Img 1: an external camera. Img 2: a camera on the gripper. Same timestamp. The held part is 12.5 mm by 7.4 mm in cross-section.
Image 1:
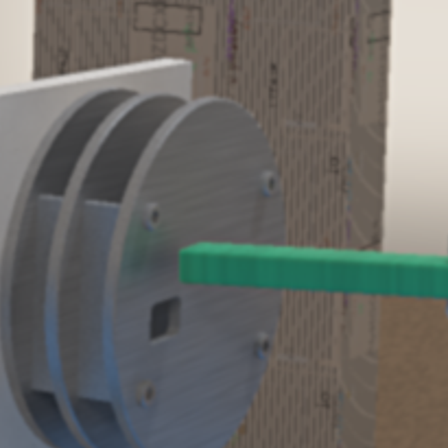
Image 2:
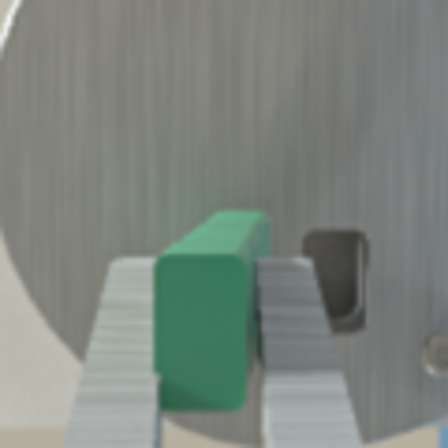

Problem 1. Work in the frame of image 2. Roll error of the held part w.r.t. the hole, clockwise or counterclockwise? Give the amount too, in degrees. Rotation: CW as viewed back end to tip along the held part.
0.6 degrees counterclockwise
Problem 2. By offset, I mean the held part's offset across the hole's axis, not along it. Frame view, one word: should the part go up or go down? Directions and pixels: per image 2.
down
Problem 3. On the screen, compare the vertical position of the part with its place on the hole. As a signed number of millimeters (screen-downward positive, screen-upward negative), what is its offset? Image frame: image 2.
-3.7 mm
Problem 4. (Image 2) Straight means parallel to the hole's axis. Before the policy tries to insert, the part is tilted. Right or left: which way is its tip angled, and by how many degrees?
Right, 3.4 degrees
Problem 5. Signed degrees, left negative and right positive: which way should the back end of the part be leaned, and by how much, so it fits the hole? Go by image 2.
+3.4°
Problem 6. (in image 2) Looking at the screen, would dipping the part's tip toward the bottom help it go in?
No
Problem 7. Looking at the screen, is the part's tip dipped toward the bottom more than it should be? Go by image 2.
Yes
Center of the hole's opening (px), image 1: [165, 319]
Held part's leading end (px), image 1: [191, 262]
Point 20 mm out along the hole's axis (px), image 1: [246, 331]
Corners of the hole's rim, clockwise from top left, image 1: [150, 304], [181, 294], [179, 334], [149, 346]
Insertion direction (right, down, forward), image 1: [-0.89, -0.07, 0.46]
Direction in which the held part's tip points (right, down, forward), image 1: [-0.90, 0.00, 0.43]
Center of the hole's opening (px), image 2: [335, 282]
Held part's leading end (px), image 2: [242, 258]
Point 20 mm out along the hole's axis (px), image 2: [348, 302]
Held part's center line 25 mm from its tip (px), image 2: [234, 273]
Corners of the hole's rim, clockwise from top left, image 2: [302, 229], [370, 230], [369, 335], [301, 334]
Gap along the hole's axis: 4.1 mm
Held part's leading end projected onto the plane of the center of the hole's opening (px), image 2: [241, 255]
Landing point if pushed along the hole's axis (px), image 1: [175, 260]
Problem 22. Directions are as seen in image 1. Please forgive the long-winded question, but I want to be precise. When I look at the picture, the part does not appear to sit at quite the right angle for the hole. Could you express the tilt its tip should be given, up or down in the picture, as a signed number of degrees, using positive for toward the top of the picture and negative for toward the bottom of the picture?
+3.8°
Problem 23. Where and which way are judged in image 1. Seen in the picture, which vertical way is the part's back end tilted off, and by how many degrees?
Up, 3.8°
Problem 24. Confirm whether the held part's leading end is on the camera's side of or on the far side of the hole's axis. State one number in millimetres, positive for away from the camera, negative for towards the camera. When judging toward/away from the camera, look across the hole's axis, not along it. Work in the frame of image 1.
0.7
